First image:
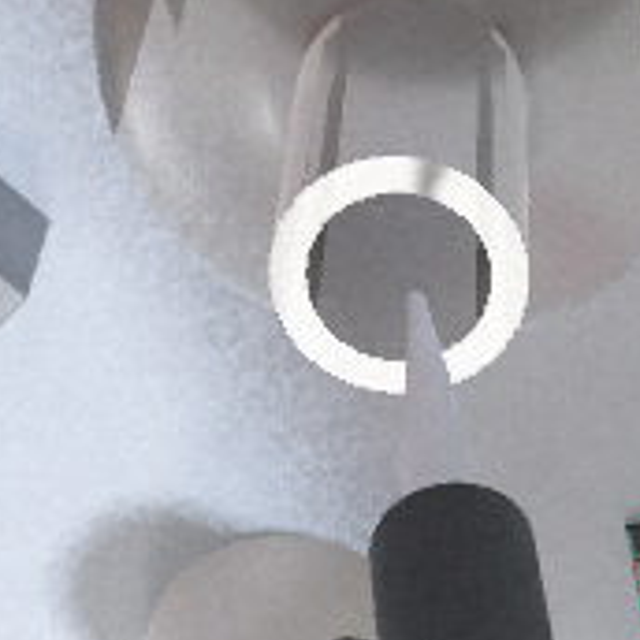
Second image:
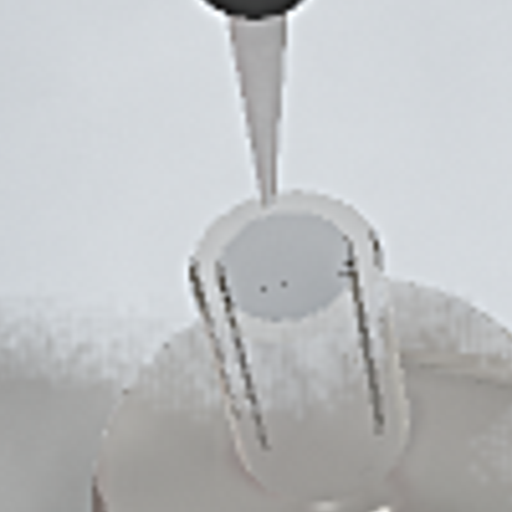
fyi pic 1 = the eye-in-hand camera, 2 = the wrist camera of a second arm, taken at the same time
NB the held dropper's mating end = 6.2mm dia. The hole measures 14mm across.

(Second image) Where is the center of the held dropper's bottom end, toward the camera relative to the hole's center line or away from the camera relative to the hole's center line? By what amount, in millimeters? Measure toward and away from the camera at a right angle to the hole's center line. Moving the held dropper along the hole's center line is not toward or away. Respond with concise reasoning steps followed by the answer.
The second image: tip at (268, 203), hole at (285, 265)
The first image: tip at (416, 297), hole at (399, 278)
Let g be the gap along the axis, d the offset away from the second image's camera, and s the offset to the right in the second image
s ≈ -0.3 mm
In the second image it looks 6.4 mm out along the axis: 0.61 g + 0.79 d = 6.4
In the first image it looks 1.2 mm out along the axis: 0.47 g - 0.71 d + 0.52 s = 1.2
Solving: g = 7.0 mm, d = 2.7 mm
Answer: Away, 2.7 mm
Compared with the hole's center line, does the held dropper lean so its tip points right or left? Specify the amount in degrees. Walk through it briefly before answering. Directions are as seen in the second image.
Tip at (268, 203)
20 mm back along its center line: (259, 60)
If it were straight, that would be at (237, 69)
The difference has a component of 23.5 px right
At about 10.78 px/mm, that's 23.5 / 10.78 = 2.2 mm
Its rear end leans asin(2.2 / 20) = 6° that way, so its tip points left
Answer: Left, 6°
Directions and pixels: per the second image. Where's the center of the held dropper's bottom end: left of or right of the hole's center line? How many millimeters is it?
Left, 0.3 mm
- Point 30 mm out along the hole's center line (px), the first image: (383, 499)
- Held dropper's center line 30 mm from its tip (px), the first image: (451, 547)
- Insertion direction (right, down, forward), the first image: [0.00, -0.66, 0.75]
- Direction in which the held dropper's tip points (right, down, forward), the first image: [-0.10, -0.69, 0.71]
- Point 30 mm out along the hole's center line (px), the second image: (241, 67)
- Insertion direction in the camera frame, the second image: [0.06, 0.56, 0.83]
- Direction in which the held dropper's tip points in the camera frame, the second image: [-0.04, 0.61, 0.79]
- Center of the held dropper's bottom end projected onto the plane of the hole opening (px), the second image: (277, 245)
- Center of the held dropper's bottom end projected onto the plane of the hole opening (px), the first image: (418, 251)
